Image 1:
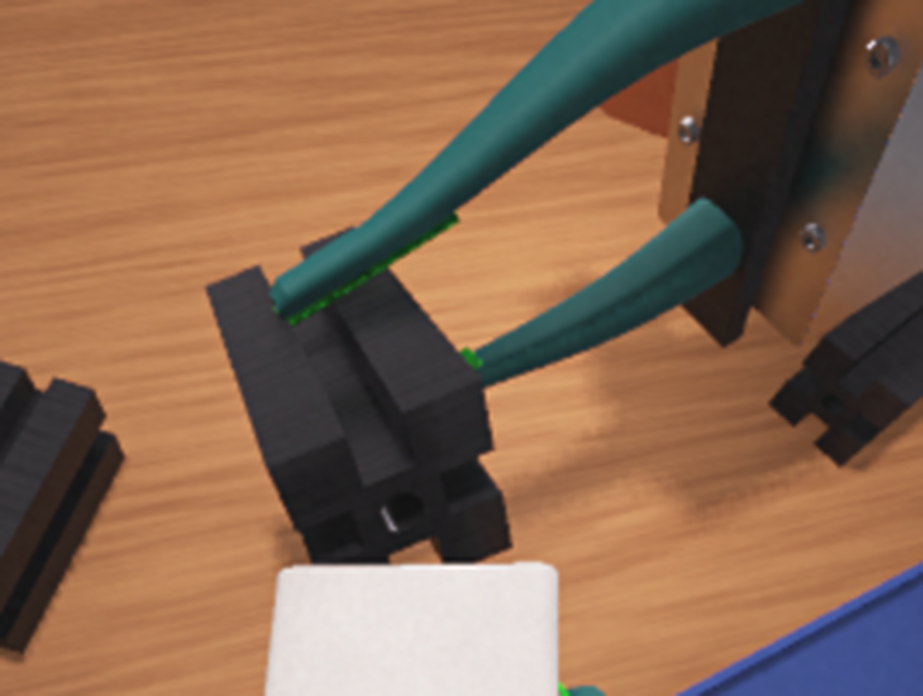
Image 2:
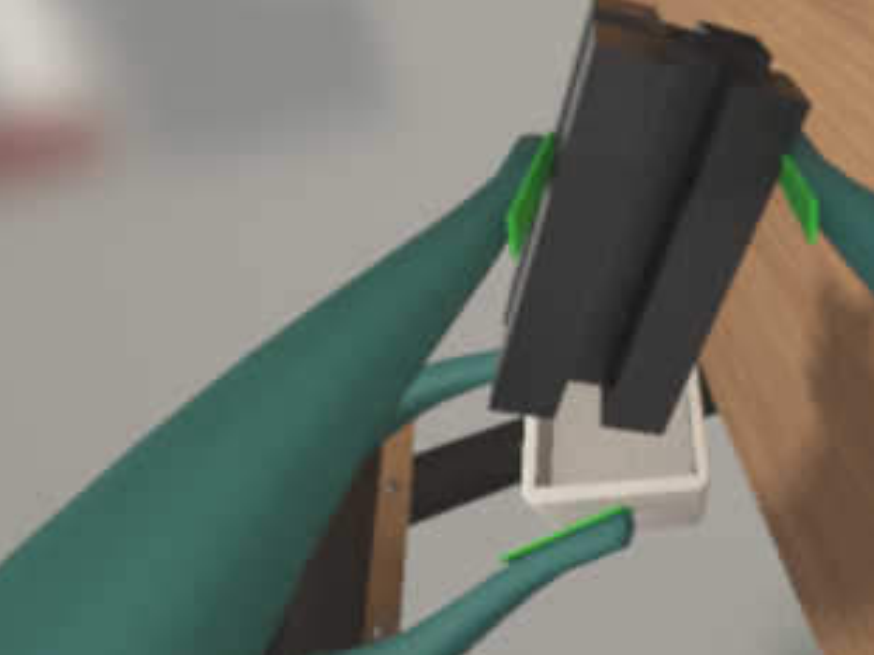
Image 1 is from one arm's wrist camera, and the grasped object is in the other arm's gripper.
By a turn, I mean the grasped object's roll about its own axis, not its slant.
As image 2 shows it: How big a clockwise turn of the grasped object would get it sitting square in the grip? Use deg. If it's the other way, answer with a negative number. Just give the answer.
5
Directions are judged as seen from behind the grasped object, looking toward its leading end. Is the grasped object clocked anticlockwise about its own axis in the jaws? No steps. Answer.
Yes
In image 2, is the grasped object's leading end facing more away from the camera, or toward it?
Away
